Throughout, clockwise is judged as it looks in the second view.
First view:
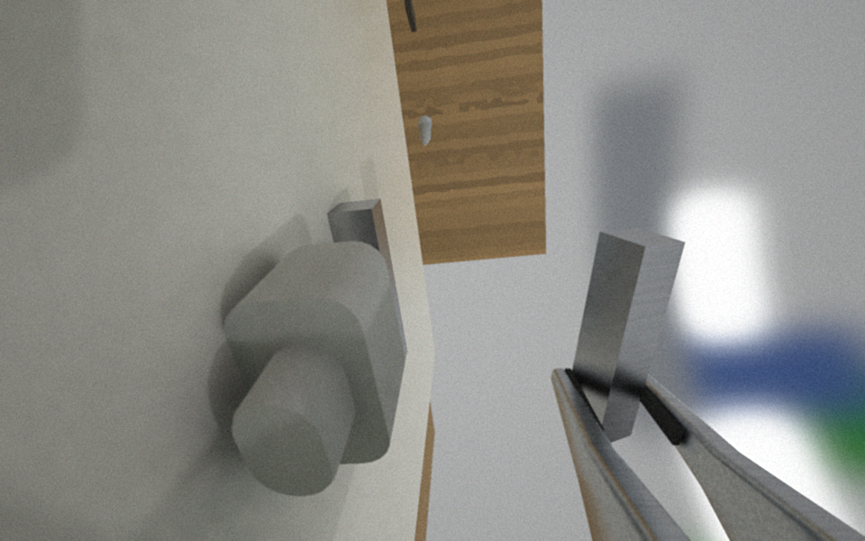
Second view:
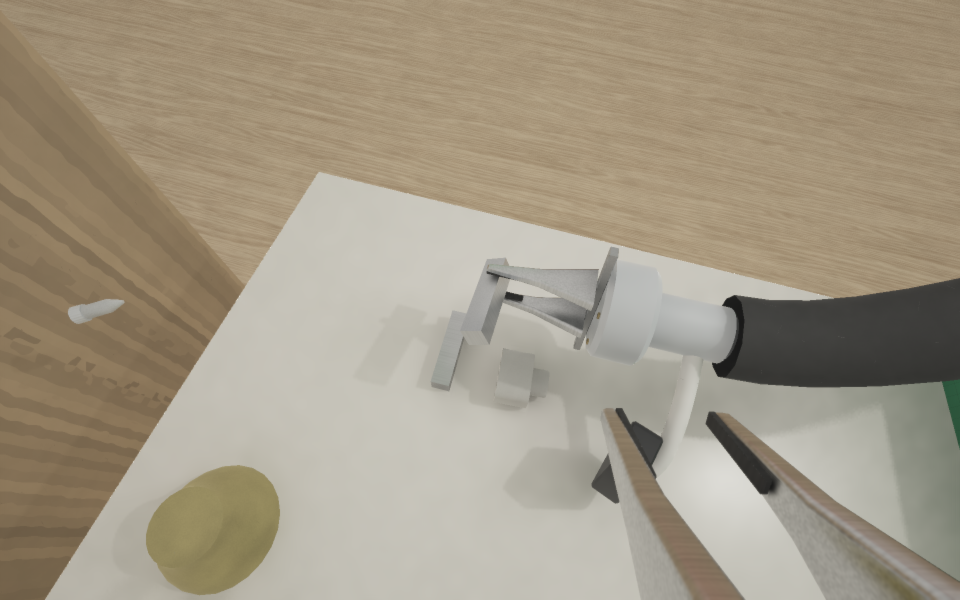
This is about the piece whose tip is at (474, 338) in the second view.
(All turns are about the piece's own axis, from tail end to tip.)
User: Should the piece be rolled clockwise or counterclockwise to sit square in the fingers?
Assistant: clockwise
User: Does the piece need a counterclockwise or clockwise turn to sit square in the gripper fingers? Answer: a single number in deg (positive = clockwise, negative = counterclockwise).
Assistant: +24
